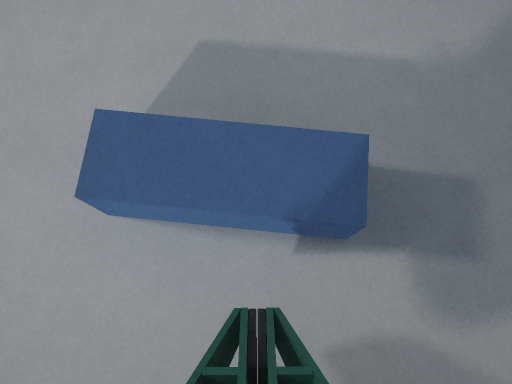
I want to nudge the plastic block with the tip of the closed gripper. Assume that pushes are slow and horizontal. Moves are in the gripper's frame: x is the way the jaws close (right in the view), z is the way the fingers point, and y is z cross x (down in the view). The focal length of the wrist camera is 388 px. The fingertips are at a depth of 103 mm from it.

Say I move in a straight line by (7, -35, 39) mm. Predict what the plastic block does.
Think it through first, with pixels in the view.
The push goes from (257, 322) to (280, 140).
In the view, it goes mostly up.
The center of mass is at (228, 178). Projected to the push's height, it's at (226, 170).
The push's line passes right of the center of mass.
Pushing up, right of the center of mass, turns it counterclockwise.
Answer: It slides, and turns counterclockwise by about 35° (seen from above).

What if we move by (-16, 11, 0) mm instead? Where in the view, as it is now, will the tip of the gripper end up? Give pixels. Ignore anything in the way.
(201, 348)

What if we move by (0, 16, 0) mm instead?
(257, 358)
